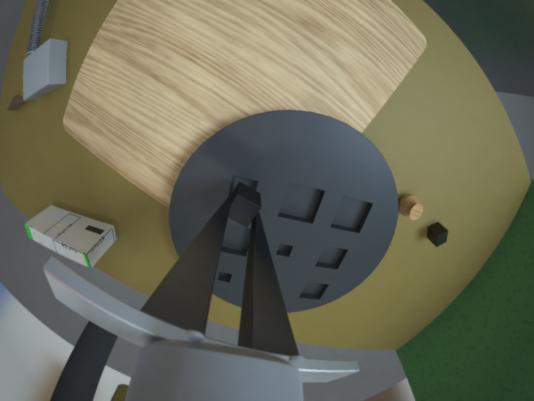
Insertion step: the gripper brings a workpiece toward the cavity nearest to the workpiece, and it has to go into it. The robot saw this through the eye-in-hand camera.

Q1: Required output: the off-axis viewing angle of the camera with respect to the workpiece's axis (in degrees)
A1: 25
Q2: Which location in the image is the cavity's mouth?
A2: [242, 190]
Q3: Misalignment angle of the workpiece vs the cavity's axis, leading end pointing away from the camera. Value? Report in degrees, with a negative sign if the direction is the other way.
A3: -1
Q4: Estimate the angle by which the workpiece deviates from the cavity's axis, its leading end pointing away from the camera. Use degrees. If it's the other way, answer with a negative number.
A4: -1
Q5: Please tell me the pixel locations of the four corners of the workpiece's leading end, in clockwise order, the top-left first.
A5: [239, 181], [260, 193], [247, 211], [227, 200]
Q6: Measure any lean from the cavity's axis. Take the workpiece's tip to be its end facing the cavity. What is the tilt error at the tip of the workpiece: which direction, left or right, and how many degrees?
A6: Left, 3°
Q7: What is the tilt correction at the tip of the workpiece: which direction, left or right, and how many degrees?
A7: Right, 3°
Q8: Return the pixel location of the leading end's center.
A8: [243, 196]
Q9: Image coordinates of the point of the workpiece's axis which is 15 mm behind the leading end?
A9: [242, 205]
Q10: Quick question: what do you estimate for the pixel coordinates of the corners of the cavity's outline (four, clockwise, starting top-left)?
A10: [233, 176], [256, 182], [251, 203], [229, 198]
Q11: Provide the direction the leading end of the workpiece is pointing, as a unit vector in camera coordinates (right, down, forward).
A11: [-0.06, -0.44, 0.89]
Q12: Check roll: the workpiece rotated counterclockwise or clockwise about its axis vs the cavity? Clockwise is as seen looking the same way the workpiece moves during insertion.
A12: Clockwise
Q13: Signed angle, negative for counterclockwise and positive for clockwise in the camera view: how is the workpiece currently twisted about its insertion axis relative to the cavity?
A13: 19°
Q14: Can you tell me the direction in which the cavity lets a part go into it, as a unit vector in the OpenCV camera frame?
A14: [-0.01, -0.41, 0.91]
